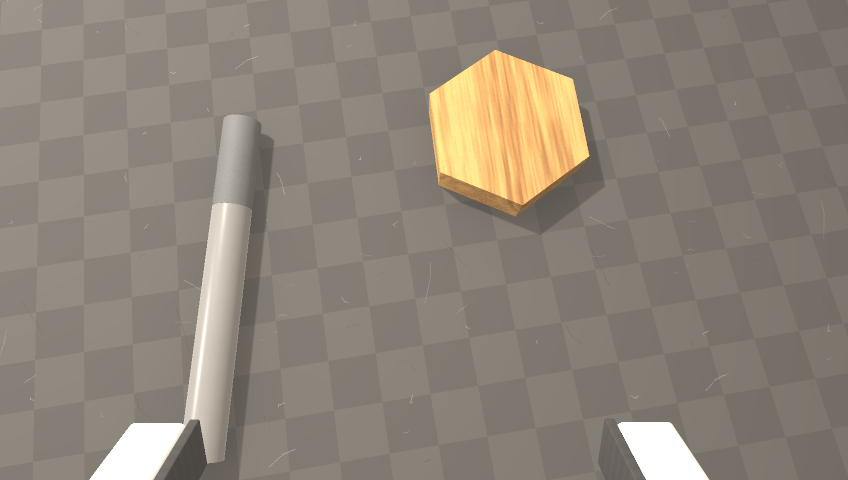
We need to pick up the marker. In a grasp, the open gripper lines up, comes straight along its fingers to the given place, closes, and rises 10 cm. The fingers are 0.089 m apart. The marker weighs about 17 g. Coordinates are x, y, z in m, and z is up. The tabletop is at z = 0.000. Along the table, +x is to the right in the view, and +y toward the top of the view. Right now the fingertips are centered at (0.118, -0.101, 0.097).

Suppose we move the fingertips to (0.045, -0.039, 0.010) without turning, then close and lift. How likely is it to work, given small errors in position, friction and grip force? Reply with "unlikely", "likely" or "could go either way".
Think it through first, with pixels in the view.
Open fingertips: (126, 255) and (342, 255)
Their height above the table: 0.010 m
Way in: clear.
The fingers overlap it by 0.012 m from their tips.
Width at the pads: 0.015 m
Once gripped, the pads press on it head-on.
Weight: about 17 g
Center of mass: (223, 277)
The pads can hold that.
Answer: likely

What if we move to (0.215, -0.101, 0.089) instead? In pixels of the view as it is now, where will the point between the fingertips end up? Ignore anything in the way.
(807, 436)

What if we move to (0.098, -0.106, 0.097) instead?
(311, 461)

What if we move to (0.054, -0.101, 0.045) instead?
(207, 420)

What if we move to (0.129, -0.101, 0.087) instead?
(450, 435)
